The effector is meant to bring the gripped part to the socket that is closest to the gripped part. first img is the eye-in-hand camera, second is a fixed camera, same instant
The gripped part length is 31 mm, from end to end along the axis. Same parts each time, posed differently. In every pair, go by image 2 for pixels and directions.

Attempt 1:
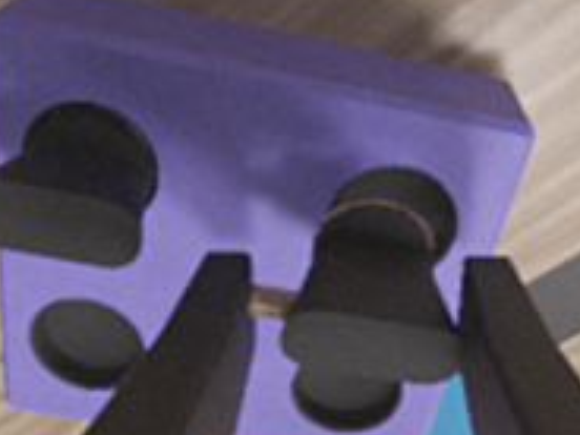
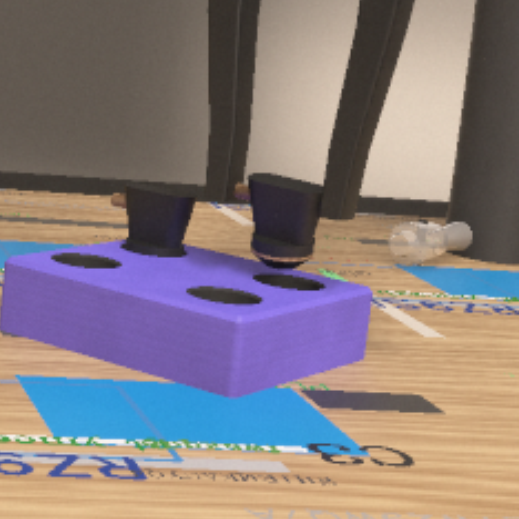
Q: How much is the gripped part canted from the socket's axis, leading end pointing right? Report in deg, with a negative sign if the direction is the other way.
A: 2.0
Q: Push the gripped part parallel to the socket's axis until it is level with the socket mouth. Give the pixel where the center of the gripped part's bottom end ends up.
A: (279, 279)

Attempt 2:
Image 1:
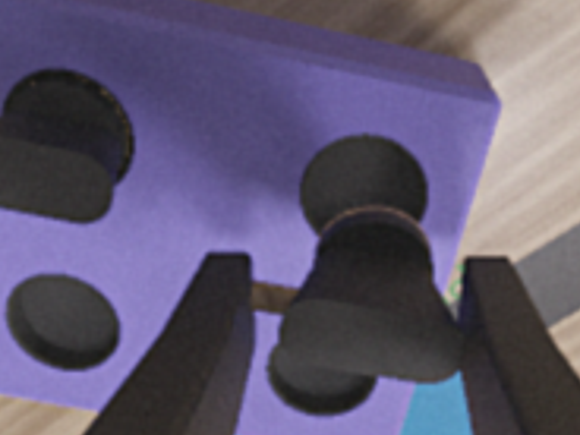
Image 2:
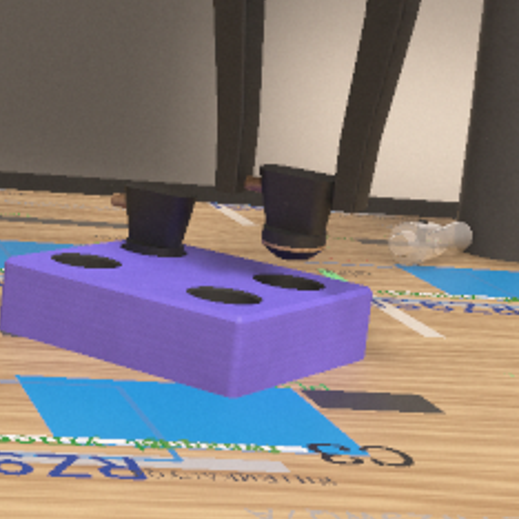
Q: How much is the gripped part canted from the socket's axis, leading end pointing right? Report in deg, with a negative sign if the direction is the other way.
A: 1.5
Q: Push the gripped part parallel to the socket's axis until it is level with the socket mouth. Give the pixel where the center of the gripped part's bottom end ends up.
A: (288, 285)

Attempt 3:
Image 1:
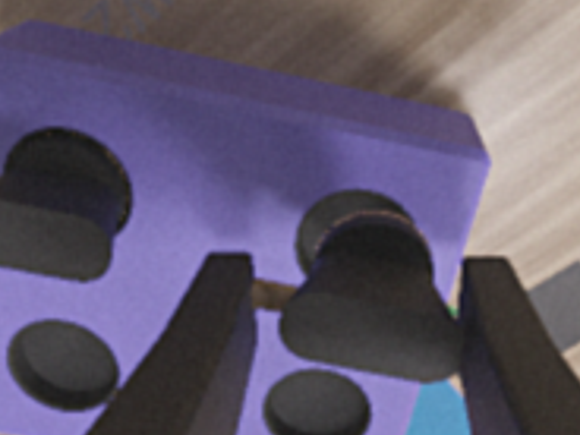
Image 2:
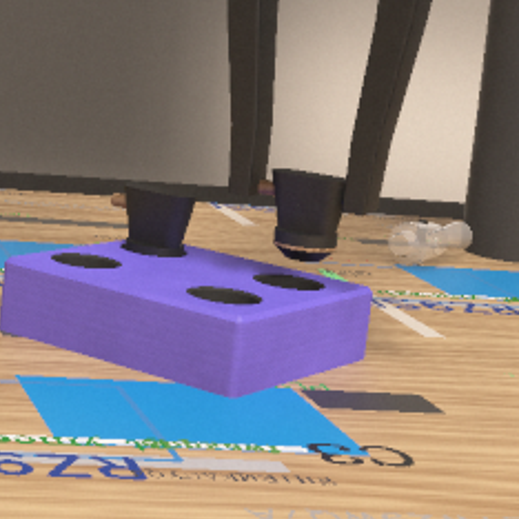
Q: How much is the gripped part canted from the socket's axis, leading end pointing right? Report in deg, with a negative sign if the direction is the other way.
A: 0.9
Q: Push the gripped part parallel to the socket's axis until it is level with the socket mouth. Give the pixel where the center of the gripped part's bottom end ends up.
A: (300, 282)

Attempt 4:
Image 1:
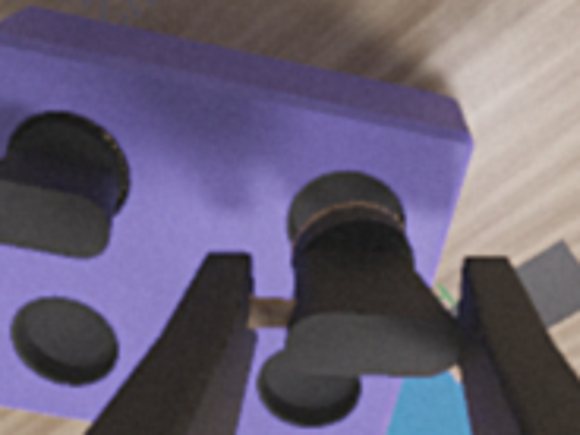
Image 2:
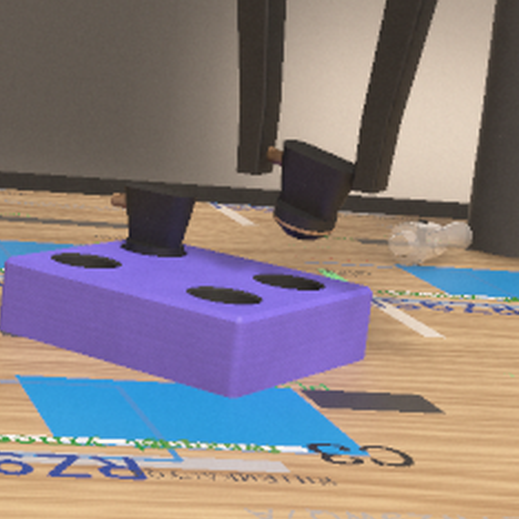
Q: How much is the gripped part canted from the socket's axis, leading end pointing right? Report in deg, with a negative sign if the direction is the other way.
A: -8.2
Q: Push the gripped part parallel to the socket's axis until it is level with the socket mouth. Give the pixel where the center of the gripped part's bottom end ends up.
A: (294, 279)
